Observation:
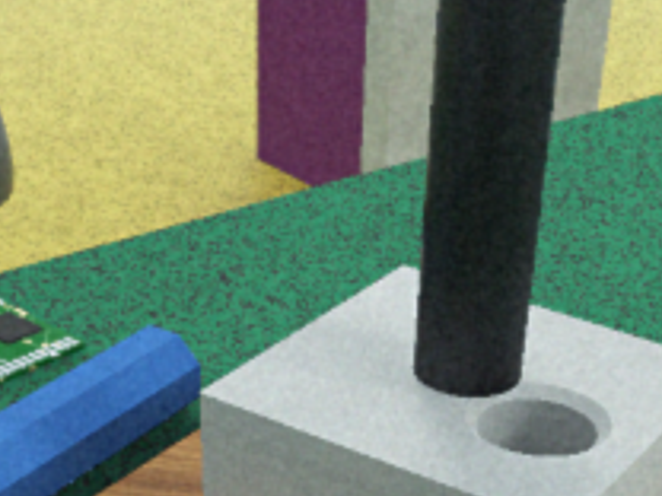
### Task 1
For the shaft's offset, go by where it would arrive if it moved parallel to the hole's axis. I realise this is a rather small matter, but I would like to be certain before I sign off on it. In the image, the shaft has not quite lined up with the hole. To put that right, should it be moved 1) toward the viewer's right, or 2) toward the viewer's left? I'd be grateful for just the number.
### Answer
1
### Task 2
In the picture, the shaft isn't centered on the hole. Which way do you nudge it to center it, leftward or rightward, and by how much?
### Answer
Rightward, 12.2 mm
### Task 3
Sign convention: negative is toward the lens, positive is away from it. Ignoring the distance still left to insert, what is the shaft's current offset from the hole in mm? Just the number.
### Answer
13.0
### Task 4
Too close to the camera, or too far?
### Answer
Too far.
